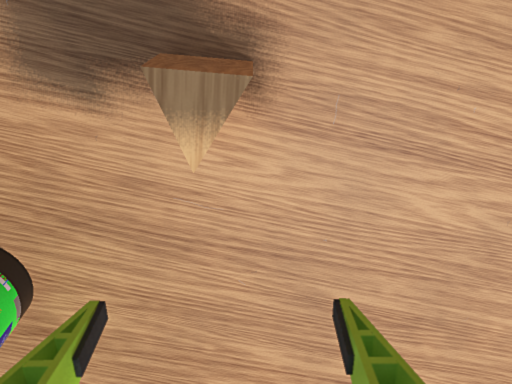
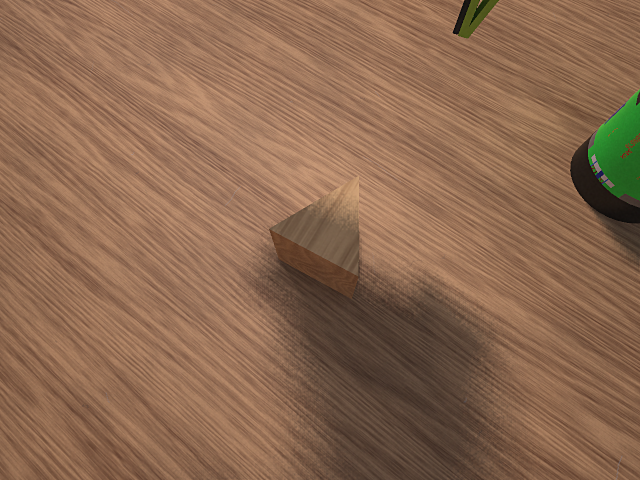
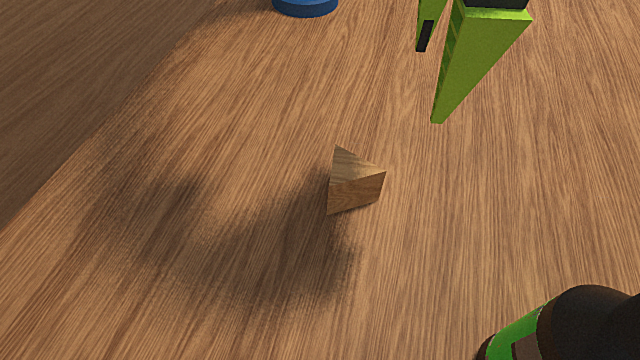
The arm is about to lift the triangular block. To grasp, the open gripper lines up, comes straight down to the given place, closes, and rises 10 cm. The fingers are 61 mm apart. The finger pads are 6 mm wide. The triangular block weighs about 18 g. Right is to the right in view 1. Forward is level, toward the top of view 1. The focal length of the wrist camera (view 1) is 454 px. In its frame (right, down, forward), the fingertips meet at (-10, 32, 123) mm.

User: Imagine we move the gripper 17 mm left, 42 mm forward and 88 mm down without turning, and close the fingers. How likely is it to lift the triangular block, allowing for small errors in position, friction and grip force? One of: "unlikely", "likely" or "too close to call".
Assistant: too close to call

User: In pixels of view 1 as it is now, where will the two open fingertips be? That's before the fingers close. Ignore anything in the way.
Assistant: (116, 88) and (265, 87)

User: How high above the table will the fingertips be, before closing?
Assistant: 17 mm
